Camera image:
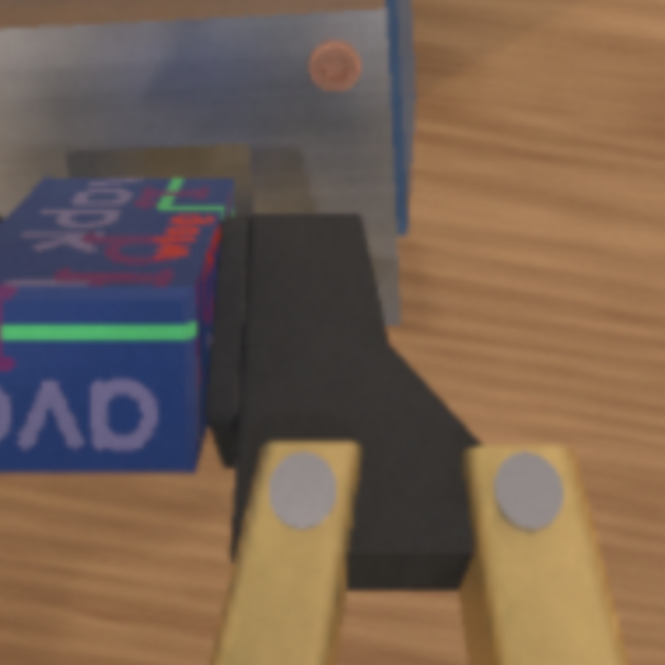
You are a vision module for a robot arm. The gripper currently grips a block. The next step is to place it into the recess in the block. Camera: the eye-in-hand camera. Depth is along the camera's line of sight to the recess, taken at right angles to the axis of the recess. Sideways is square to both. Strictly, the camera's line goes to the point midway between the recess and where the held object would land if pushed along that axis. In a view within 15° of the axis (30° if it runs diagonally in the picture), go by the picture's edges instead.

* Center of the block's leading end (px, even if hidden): (141, 245)
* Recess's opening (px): (163, 213)
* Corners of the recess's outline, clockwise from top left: (65, 151), (248, 142), (258, 272), (79, 281)
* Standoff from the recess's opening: 12.4 mm
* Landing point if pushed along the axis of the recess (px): (163, 185)
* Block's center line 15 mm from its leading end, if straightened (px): (104, 343)

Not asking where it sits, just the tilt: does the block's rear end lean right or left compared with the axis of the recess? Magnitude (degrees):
3.2 degrees left

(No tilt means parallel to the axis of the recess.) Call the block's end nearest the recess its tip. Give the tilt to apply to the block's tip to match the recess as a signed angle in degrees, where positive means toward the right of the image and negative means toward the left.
-3.2°

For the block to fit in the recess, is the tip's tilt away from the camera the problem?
Yes

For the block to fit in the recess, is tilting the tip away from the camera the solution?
No

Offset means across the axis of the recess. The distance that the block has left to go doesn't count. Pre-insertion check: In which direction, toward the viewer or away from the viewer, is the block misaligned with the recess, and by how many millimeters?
Toward the viewer, 3.0 mm

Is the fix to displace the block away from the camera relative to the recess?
Yes

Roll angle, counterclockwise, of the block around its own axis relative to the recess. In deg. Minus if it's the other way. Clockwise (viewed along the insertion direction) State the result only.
-3.1
